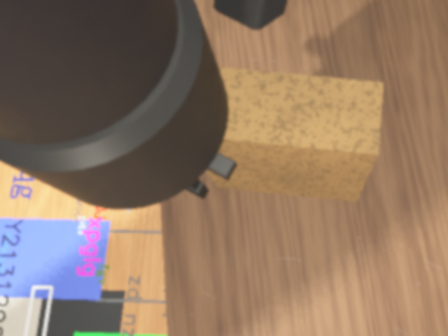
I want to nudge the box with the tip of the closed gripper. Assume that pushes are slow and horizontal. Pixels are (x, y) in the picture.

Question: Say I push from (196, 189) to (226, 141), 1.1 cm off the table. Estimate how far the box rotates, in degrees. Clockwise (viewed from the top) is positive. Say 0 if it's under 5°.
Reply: 26
